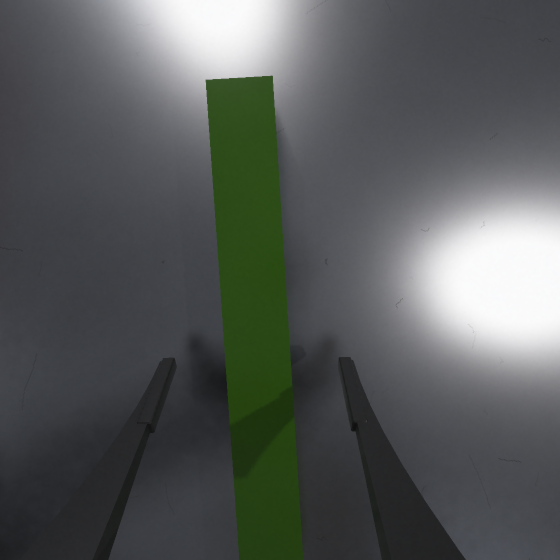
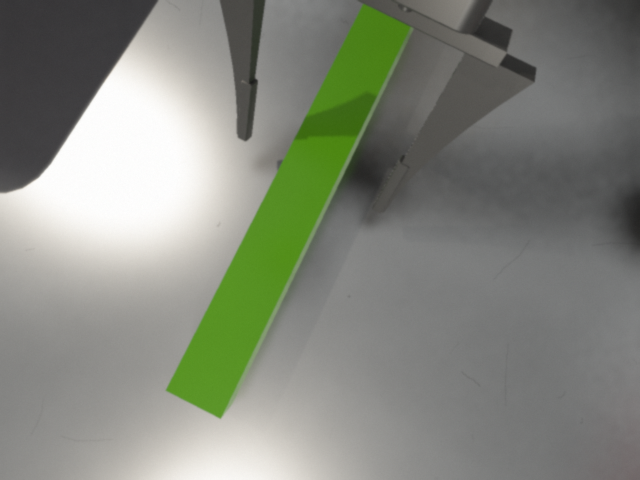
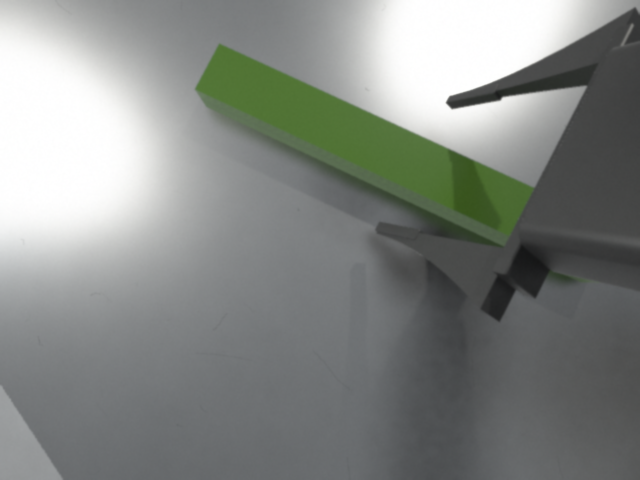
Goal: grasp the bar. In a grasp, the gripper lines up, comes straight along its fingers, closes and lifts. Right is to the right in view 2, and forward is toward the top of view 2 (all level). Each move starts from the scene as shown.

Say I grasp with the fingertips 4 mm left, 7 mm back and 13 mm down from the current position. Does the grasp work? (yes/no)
yes

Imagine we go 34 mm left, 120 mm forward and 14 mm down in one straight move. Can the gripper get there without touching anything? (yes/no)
no

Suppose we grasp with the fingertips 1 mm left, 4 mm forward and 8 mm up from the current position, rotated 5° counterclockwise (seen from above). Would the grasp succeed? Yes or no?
No

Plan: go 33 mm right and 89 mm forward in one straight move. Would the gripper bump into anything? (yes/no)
no

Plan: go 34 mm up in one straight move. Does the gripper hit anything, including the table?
No.

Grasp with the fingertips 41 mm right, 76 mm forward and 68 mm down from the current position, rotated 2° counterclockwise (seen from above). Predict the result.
A finger hits the table on the way in.

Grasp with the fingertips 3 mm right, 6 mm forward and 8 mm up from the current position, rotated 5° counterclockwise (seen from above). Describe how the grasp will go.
The fingers miss it, and close on air.

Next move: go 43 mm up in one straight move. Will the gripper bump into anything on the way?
No

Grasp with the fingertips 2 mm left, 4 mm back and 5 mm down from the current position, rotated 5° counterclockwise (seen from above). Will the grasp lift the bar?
Yes

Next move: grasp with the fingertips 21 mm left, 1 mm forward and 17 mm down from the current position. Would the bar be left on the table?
No.
